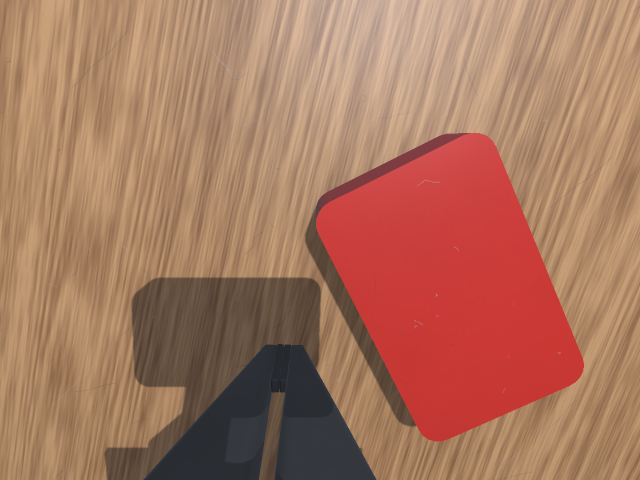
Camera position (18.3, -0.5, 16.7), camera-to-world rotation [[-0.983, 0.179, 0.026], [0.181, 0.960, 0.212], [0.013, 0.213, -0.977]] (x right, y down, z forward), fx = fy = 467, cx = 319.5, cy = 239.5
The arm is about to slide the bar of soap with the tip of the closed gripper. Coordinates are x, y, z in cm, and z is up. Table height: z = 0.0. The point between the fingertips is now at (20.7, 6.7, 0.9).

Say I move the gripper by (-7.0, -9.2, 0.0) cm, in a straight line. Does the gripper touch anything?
Yes.

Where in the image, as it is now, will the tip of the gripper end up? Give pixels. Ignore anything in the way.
(441, 47)

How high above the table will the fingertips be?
0.9 cm
